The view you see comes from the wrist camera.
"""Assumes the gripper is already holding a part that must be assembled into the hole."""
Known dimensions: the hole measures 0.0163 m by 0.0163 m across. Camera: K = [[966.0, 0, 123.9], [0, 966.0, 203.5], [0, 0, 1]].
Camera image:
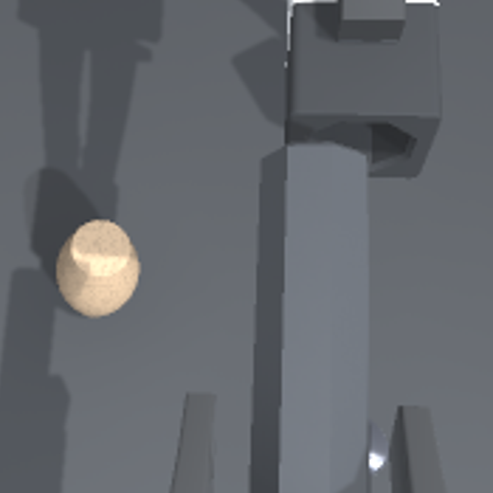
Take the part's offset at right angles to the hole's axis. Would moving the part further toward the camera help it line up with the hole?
No
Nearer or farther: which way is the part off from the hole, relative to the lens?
Nearer
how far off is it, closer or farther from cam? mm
closer, 12.4 mm
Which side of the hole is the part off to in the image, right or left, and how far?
Left, 6.8 mm
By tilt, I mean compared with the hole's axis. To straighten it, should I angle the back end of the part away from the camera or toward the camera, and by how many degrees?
Toward the camera, 2 degrees
